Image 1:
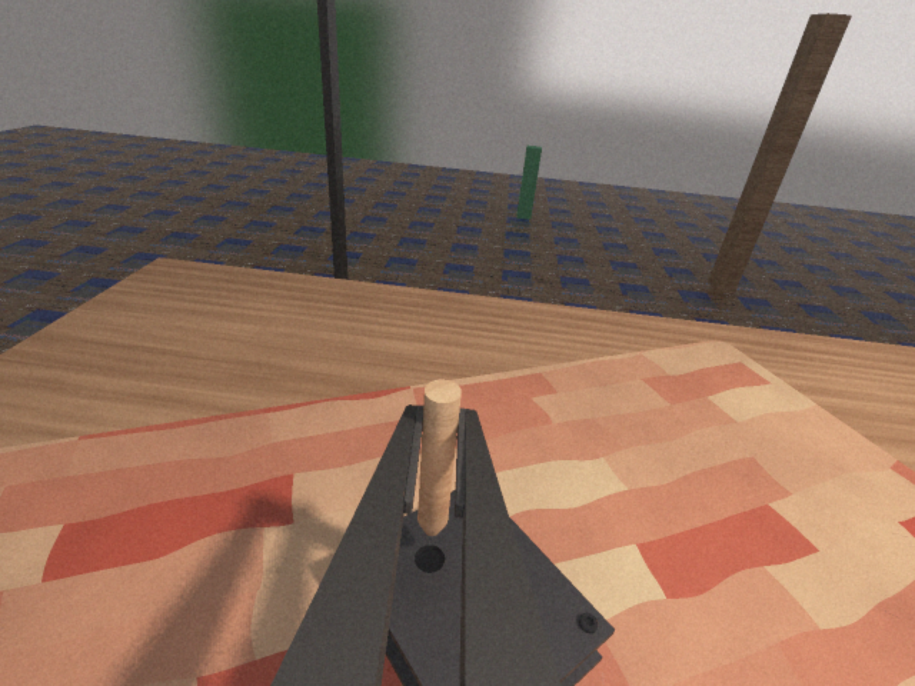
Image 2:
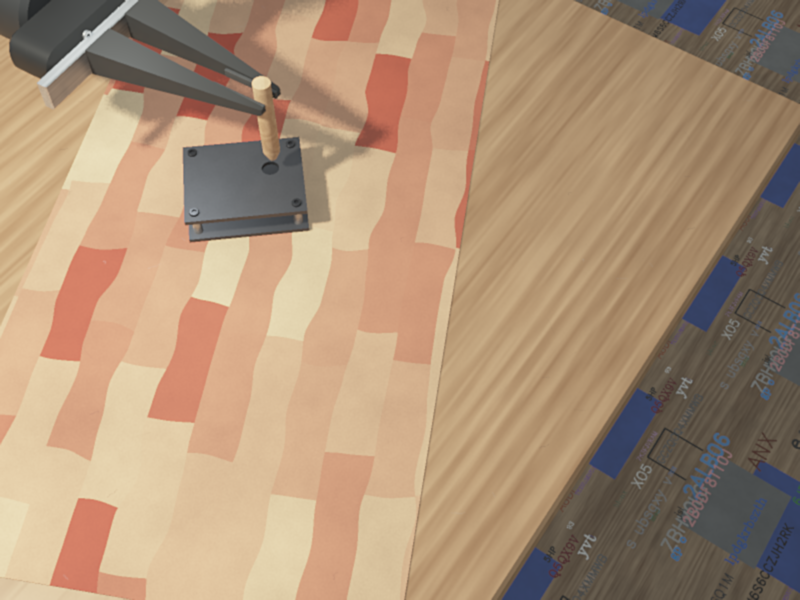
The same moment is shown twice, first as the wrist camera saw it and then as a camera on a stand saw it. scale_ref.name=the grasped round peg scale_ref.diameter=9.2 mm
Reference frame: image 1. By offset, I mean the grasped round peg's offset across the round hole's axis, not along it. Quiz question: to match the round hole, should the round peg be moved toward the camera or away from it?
Toward it
